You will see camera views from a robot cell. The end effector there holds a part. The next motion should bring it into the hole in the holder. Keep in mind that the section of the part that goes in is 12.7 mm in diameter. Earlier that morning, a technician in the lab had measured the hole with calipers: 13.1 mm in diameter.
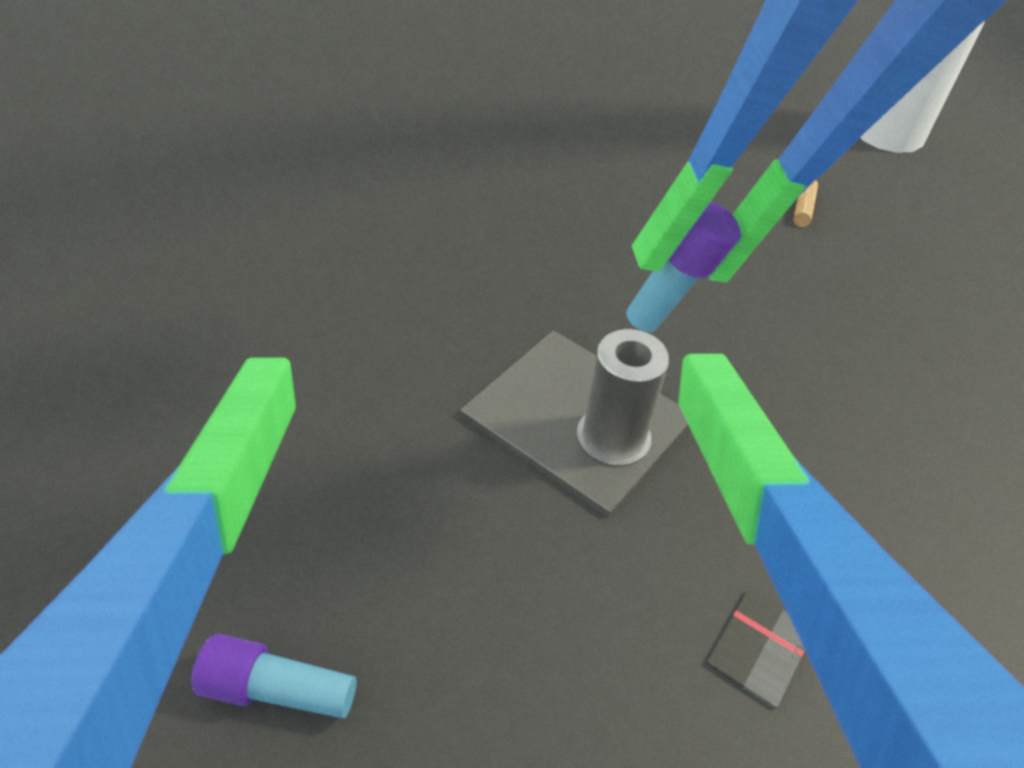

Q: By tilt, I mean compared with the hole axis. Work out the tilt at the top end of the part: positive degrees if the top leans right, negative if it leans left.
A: +18°
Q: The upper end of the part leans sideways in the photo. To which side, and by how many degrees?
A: Right, 18°
